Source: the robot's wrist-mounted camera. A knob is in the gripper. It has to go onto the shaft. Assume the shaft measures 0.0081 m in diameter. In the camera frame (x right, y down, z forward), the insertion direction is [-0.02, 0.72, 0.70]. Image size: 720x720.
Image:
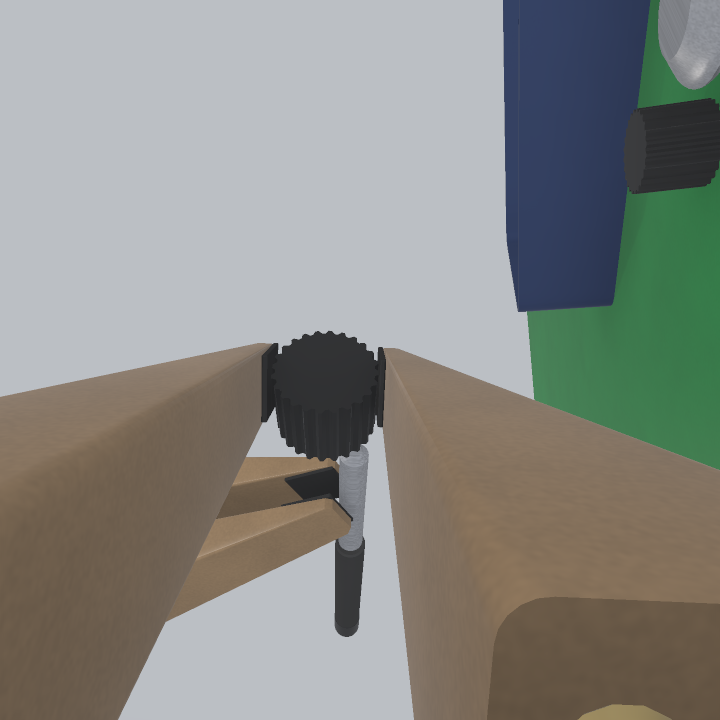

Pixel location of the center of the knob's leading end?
[326, 419]
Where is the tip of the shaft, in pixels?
[354, 450]
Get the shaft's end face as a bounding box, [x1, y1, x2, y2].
[346, 444, 361, 456]
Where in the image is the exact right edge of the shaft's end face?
[362, 450]
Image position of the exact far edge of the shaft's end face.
[354, 444]
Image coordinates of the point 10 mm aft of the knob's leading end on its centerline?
[325, 395]
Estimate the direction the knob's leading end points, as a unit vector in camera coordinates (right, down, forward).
[-0.02, 0.67, 0.74]
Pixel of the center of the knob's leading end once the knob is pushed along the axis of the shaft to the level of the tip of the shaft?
[326, 447]
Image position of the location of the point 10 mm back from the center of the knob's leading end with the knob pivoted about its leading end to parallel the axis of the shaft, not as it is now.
[326, 393]
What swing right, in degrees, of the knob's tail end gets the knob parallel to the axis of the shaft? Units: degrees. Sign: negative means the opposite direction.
0
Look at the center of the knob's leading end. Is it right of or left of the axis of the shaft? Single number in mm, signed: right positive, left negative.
-7
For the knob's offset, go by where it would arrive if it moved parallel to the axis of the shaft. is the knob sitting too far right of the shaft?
no
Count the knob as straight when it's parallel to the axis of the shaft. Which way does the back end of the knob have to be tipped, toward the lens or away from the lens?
Away from the lens
